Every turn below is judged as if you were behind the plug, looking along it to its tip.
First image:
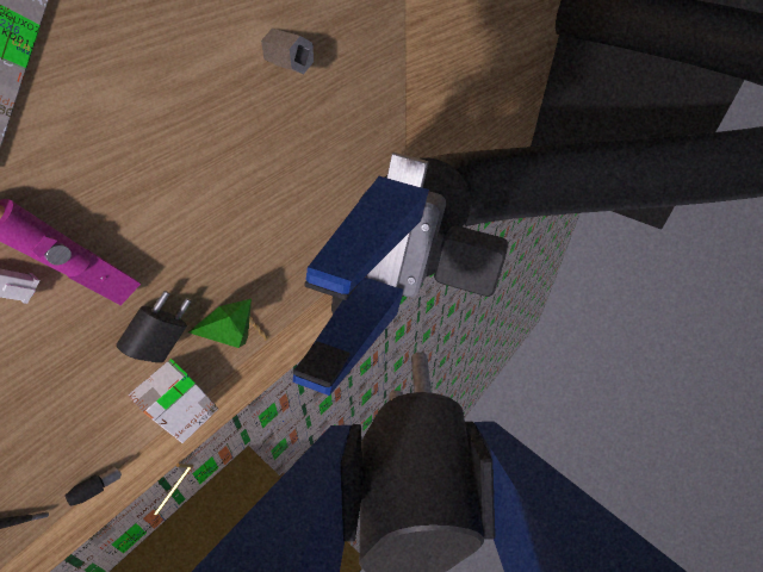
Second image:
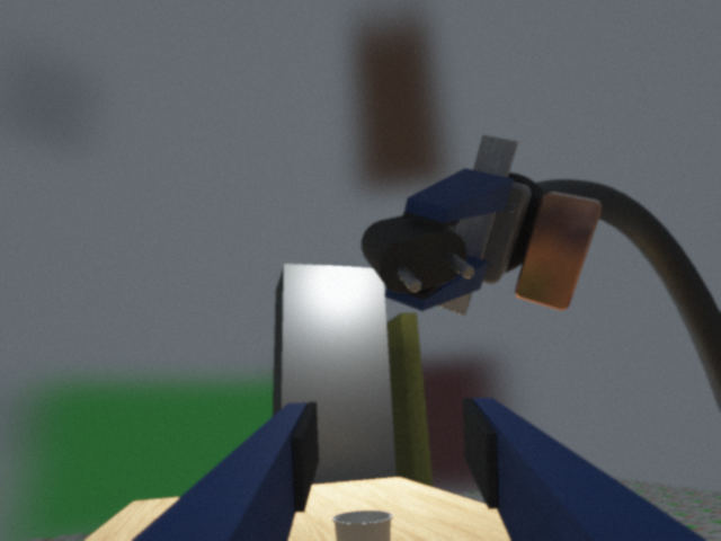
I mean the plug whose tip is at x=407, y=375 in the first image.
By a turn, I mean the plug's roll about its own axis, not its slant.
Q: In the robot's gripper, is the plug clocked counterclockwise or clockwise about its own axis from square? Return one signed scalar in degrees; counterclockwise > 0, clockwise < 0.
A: -21

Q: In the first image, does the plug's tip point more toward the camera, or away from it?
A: Away

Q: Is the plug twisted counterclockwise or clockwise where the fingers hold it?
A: Clockwise
